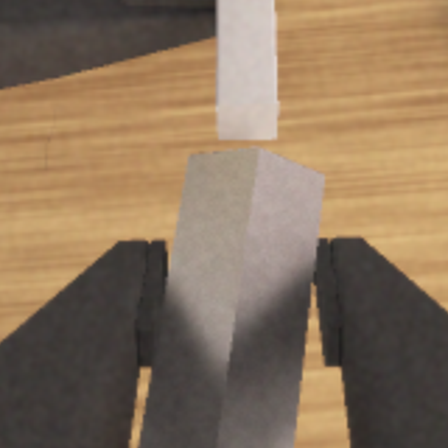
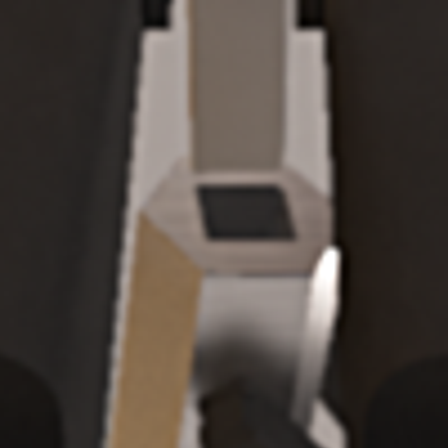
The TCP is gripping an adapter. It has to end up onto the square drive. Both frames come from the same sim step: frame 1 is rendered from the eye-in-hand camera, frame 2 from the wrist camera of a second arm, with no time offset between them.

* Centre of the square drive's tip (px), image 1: [247, 122]
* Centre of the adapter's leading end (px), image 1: [254, 179]
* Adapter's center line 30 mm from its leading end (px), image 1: [226, 374]
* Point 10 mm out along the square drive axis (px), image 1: [248, 176]
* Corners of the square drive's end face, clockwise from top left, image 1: [215, 104], [278, 103], [277, 139], [218, 140]
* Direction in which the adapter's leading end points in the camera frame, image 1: [0.15, -0.90, 0.40]
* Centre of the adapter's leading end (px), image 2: [245, 212]
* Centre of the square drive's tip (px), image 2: [236, 139]
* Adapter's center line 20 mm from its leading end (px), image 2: [223, 359]
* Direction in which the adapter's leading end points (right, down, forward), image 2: [0.12, -0.91, -0.40]
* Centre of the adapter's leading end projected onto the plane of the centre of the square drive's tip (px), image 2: [245, 132]
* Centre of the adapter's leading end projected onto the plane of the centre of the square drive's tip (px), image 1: [253, 118]

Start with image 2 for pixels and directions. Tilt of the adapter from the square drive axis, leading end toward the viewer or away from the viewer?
Away

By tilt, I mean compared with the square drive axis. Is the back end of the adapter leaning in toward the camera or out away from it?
toward

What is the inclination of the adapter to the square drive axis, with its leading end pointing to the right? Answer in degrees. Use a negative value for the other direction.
7

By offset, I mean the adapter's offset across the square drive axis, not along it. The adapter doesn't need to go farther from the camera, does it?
No, it doesn't.

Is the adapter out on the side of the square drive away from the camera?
Yes

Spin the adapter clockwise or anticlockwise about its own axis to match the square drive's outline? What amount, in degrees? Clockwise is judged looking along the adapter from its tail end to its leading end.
Anticlockwise, 5°

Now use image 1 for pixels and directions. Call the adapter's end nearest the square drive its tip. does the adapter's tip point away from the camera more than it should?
no

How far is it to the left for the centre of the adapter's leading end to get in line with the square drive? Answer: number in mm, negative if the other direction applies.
0.9

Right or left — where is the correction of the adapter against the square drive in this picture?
Left

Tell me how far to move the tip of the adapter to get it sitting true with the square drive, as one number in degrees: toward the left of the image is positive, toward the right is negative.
8°
